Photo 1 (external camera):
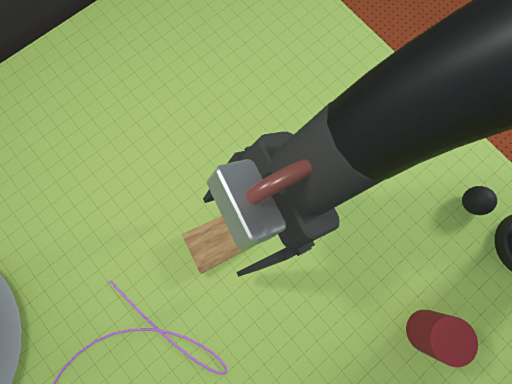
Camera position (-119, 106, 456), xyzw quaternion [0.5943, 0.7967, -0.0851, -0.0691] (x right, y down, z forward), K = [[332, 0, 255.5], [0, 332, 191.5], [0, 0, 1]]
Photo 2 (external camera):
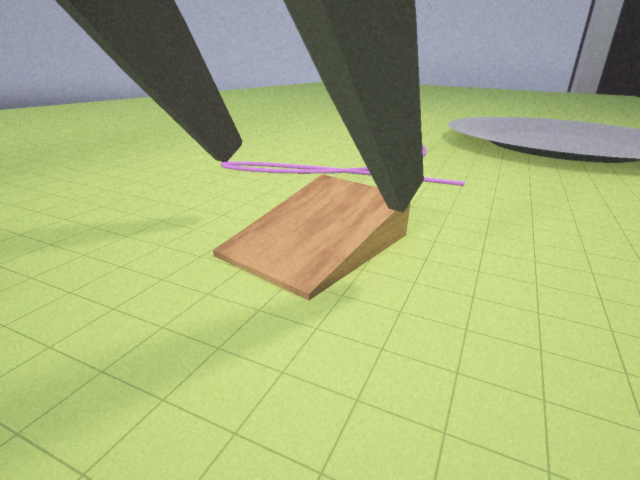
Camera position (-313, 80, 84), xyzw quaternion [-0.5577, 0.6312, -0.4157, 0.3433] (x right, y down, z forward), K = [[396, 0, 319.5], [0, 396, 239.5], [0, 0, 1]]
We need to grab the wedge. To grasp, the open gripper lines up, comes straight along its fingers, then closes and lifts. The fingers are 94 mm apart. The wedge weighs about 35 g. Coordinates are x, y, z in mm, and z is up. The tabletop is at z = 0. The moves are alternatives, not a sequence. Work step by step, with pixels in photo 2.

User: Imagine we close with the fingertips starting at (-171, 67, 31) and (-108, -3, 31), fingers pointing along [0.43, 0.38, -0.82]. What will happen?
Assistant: Open fingertips: (295, 209) and (412, 166)
Their height above the table: 31 mm
Way in: clear.
Between the pads: nothing. They close 5 mm short of it.
Answer: The fingers miss it, and close on air.

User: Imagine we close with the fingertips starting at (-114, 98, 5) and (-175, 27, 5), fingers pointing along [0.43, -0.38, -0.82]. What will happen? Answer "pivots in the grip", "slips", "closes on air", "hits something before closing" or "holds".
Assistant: Open fingertips: (227, 219) and (392, 270)
Their height above the table: 5 mm
Way in: clear.
The fingers overlap it by 10 mm from their tips.
Width at the pads: 57 mm
Once gripped, the pads press on it about 5° from head-on.
Weight: about 35 g
Center of mass: (330, 224)
The pads can hold that.
Answer: holds

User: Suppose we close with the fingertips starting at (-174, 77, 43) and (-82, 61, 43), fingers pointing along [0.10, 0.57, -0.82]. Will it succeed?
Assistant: Open fingertips: (270, 181) and (293, 134)
Their height above the table: 43 mm
Way in: clear.
Between the pads: nothing. They close 29 mm to the side of it.
Answer: No

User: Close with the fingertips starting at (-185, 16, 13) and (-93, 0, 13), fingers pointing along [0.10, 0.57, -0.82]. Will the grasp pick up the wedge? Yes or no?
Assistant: Open fingertips: (431, 262) and (395, 189)
Their height above the table: 13 mm
Way in: clear.
The fingers overlap it by 8 mm from their tips.
They meet a corner or a slope.
That's too steep for friction to hold.
Answer: No
